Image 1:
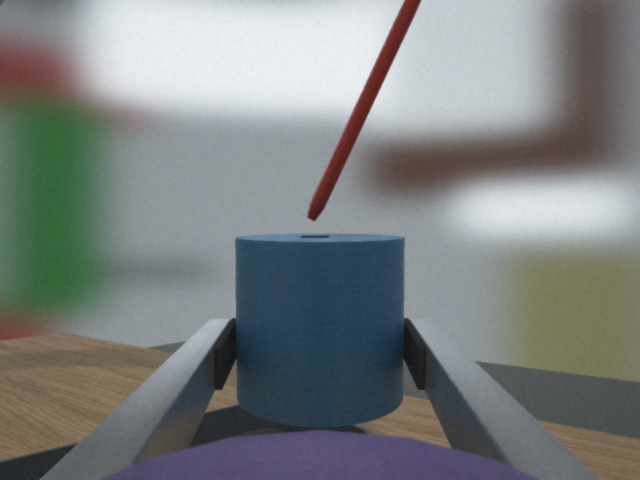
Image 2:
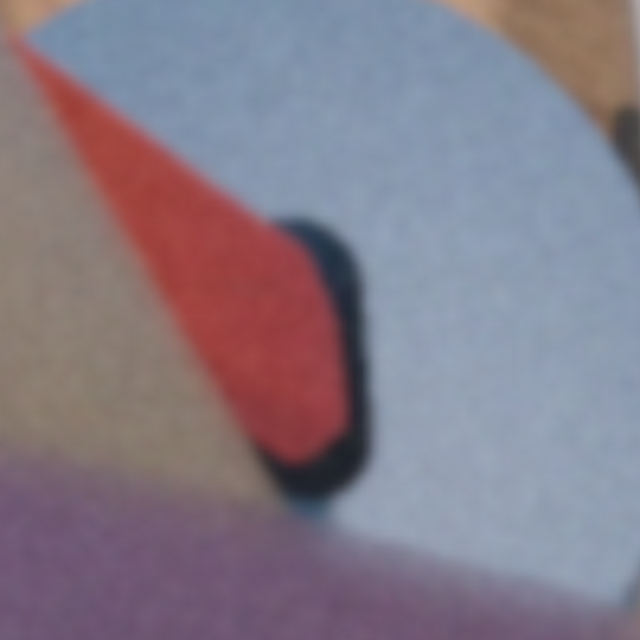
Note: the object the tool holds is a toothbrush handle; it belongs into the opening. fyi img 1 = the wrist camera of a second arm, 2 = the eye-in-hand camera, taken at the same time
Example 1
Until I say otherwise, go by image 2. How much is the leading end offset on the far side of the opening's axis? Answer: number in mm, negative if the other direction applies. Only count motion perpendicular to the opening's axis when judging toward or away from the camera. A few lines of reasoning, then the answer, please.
Image 2: leading end at (321, 371), opening at (298, 355)
Image 1: leading end at (310, 218), opening at (315, 236)
Let g be the gap along the axis, d the offset away from image 2's camera, and s the offset to the right in image 2
s ≈ 1.2 mm
In image 2 it looks -0.8 mm out along the axis: 0.29 g + 0.96 d - 0.01 s = -0.8
In image 1 it looks 4.8 mm out along the axis: 1.0 g - 0.05 d = 4.8
Solving: g = 4.7 mm, d = -2.2 mm
=> -2.2
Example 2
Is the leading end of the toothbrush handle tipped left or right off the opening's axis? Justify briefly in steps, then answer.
Leading end at (321, 371)
10 mm back along its center line: (235, 310)
If it were straight, that would be at (318, 313)
The difference has a component of 82.4 px left
At about 19.47 px/mm, that's 82.4 / 19.47 = 4.2 mm
Its tail end leans asin(4.2 / 10) = 25° that way, so its leading end points right
=> Right
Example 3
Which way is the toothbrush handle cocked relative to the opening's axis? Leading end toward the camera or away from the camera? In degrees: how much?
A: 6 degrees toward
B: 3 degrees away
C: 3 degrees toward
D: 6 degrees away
C
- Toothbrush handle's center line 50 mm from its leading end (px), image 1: (391, 46)
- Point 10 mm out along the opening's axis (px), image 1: (315, 199)
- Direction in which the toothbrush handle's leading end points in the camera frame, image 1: [-0.42, 0.90, 0.09]
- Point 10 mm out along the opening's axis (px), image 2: (293, 299)
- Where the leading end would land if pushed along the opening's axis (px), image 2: (323, 396)
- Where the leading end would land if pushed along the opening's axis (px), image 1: (310, 236)
